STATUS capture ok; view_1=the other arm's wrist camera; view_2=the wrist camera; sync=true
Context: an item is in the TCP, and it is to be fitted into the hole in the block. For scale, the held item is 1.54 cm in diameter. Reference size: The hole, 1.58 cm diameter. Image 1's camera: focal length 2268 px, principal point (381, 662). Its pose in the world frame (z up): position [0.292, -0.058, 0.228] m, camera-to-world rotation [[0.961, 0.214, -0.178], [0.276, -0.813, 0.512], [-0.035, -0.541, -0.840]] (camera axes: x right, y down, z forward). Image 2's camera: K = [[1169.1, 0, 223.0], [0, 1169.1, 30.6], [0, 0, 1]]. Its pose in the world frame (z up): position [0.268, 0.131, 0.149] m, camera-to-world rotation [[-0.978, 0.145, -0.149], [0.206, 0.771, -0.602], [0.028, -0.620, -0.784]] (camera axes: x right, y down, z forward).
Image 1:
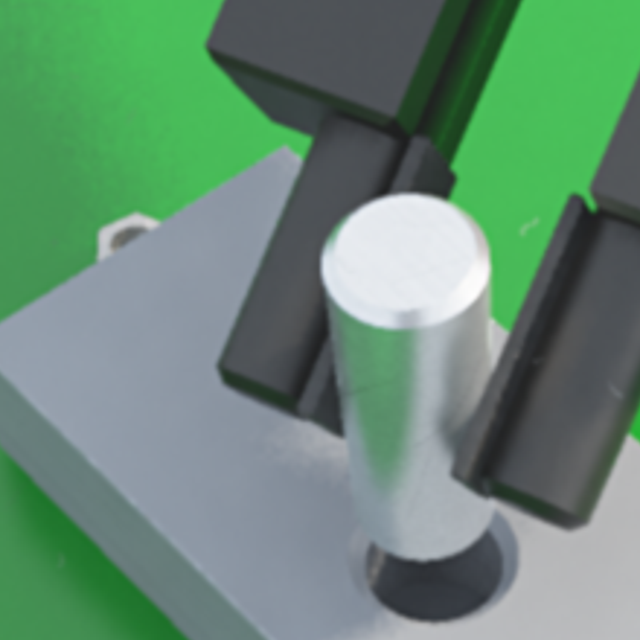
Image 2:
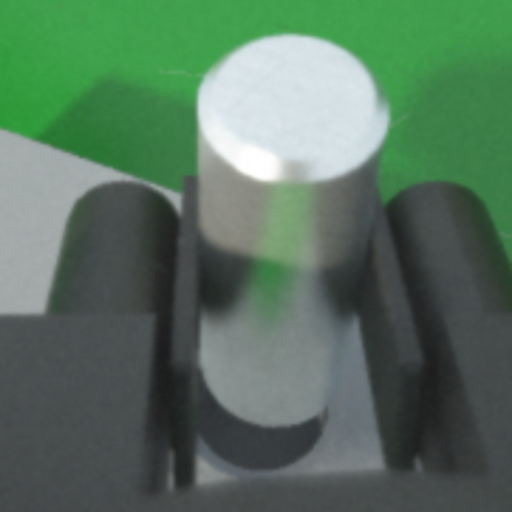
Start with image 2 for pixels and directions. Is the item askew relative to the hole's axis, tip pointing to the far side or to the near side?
Near side
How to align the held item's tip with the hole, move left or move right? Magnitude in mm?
Left, 1 mm
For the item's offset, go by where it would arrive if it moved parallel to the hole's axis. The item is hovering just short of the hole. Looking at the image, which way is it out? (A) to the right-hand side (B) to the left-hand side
A
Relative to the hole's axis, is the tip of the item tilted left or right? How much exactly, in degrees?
Right, 2°
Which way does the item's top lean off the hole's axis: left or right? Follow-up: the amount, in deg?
Left, 2°
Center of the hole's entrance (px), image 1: (433, 556)
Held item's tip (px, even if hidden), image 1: (424, 504)
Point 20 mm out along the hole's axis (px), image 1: (430, 445)
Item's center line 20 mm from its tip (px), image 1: (416, 400)
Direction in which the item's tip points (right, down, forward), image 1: [0.06, 0.46, 0.88]
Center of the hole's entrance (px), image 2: (260, 395)
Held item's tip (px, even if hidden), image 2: (273, 362)
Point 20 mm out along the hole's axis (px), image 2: (271, 319)
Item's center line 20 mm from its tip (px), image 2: (281, 260)
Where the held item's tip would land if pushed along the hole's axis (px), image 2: (268, 395)
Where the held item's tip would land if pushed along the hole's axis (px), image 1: (426, 553)
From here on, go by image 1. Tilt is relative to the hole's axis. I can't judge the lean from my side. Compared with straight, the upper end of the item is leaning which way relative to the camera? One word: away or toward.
toward
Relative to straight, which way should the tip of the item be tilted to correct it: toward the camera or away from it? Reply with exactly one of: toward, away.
toward
